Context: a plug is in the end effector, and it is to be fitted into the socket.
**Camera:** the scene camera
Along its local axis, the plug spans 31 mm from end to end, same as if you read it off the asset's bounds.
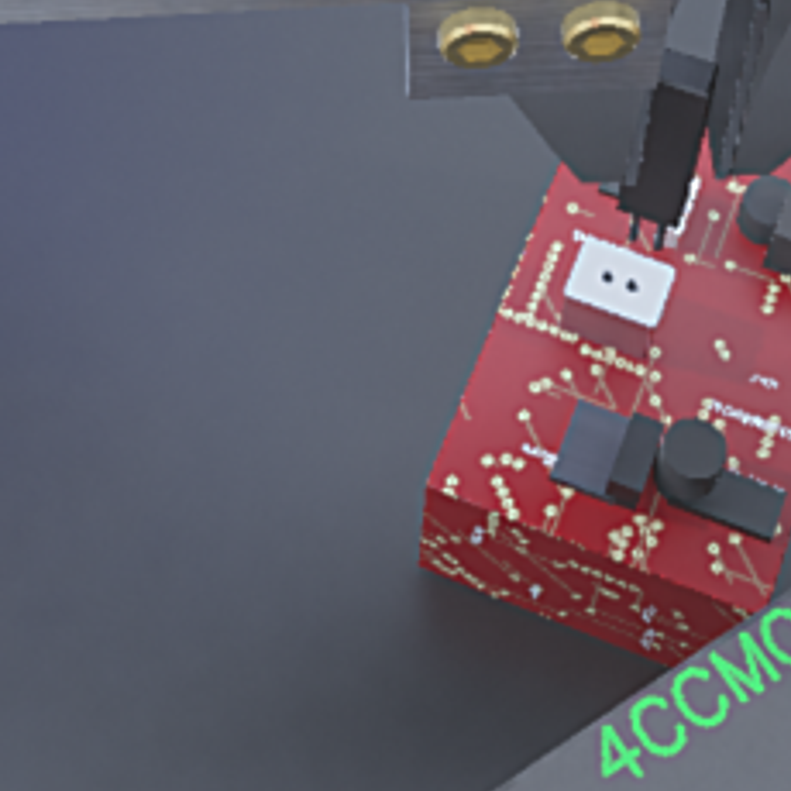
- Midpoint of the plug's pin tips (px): (645, 242)

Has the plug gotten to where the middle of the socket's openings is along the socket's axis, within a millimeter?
No
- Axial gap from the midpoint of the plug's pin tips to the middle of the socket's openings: 8.6 mm
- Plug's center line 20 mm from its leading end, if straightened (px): (673, 136)
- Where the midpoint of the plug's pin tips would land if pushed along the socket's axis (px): (634, 283)

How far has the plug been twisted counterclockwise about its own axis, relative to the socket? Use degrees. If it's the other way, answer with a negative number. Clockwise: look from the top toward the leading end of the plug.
0

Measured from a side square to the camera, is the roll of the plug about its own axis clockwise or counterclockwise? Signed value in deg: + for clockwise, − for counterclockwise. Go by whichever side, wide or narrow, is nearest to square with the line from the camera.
9

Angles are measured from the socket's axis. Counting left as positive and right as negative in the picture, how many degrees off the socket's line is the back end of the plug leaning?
2°

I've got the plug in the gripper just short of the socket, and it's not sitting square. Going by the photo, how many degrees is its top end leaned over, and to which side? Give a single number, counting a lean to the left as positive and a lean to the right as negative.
2°

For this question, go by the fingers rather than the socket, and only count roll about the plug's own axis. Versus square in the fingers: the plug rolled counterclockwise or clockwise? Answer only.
Clockwise
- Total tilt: 2°
